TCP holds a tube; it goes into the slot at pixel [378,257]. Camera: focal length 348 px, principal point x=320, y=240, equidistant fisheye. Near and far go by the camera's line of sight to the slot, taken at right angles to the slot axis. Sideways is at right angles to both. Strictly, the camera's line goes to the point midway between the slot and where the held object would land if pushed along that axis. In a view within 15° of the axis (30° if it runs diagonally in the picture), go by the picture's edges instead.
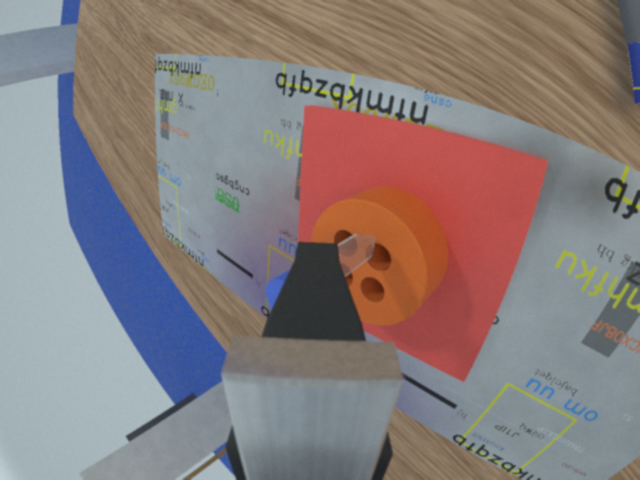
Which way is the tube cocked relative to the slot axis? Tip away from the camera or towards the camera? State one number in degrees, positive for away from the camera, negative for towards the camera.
4

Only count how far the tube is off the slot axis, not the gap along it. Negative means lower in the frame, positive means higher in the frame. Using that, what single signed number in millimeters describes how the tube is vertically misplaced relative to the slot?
+10.4 mm

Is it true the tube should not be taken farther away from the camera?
No
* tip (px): x=372, y=239
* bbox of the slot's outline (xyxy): [365, 243, 391, 271]
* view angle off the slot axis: 39°
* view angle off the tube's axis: 34°
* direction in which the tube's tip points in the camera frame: [0.58, -0.32, 0.75]
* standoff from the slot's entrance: 2.8 mm
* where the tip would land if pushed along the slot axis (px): x=374, y=237
